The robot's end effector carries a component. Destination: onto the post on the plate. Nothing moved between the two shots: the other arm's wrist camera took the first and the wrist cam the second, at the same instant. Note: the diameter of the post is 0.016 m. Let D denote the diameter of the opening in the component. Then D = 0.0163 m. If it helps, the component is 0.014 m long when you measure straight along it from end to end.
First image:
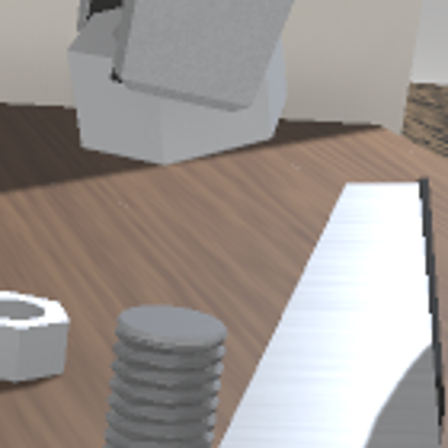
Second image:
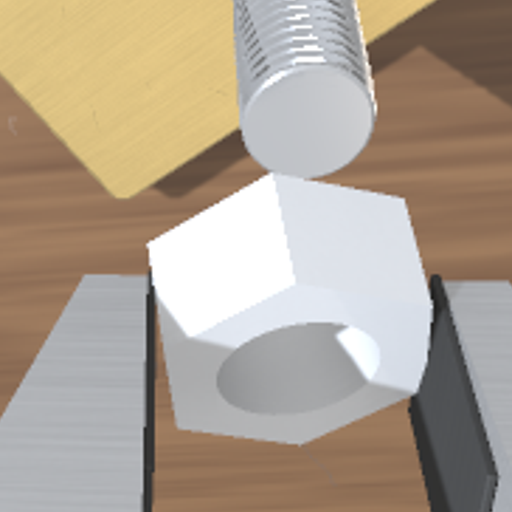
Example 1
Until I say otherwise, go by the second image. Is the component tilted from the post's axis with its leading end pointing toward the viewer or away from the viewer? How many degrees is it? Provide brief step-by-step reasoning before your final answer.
Leading end at (276, 263)
10 mm back along its center line: (291, 341)
If it were straight, that would be at (281, 323)
The difference has a component of 21.5 px away from the viewer
At about 7.68 px/mm, that's 21.5 / 7.68 = 2.8 mm
Its tail end leans asin(2.8 / 10) = 16° that way, so its leading end points toward the viewer
Final answer: 16 deg toward
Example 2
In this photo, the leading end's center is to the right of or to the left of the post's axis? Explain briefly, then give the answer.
Leading end at (276, 263), post at (308, 125)
Gap along the axis ≈ 26.6 mm
Pushed straight on, it lands at (264, 127)
Its miss has a component of 43.9 px to the left
Scale that way ≈ 8.74 px/mm
Offset = 43.9 / 8.74 = 5.0 mm
Final answer: left
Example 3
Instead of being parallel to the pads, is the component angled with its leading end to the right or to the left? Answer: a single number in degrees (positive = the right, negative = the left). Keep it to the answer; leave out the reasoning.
-8
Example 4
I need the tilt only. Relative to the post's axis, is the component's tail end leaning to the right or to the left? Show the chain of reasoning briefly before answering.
Leading end at (276, 263)
10 mm back along its center line: (291, 341)
If it were straight, that would be at (281, 323)
The difference has a component of 8.3 px to the right
At about 10.14 px/mm, that's 8.3 / 10.14 = 0.8 mm
Its tail end leans asin(0.8 / 10) = 5° that way, so its leading end points to the left
Final answer: right
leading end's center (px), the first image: (186, 123)
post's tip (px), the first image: (172, 321)
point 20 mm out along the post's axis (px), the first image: (189, 179)
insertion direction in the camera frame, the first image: [-0.10, 0.93, 0.34]
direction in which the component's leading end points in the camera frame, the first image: [0.14, 0.86, 0.50]
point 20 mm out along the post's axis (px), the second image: (320, 225)
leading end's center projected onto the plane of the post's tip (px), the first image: (164, 310)
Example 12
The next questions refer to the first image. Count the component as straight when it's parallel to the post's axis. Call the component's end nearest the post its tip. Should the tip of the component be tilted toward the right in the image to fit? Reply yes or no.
no
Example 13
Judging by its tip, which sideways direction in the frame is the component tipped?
Right
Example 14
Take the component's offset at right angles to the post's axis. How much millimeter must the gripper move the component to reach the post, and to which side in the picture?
1.3 mm to the right
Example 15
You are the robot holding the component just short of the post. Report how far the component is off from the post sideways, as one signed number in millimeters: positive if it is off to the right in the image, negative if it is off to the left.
-1.3 mm
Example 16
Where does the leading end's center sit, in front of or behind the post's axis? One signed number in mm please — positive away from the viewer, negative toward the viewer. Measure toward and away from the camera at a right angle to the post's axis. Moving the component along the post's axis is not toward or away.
4.9
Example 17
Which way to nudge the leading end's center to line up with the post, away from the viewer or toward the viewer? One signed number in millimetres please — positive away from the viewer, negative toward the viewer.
-4.9
